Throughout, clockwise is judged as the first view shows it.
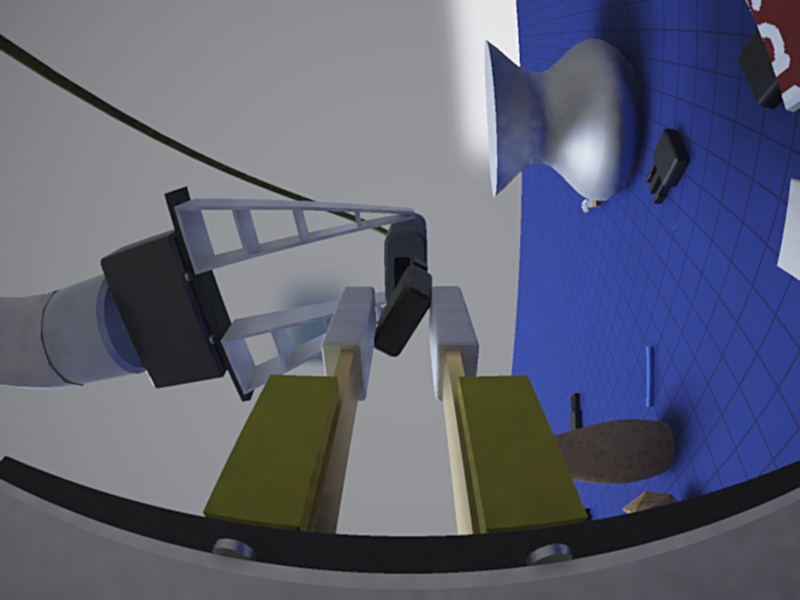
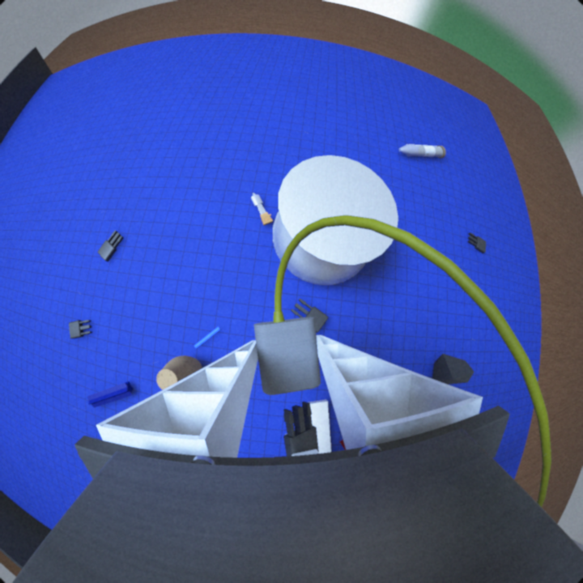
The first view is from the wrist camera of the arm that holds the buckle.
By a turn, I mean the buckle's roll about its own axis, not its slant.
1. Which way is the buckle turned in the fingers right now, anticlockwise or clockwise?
clockwise

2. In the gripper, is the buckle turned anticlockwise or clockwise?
clockwise
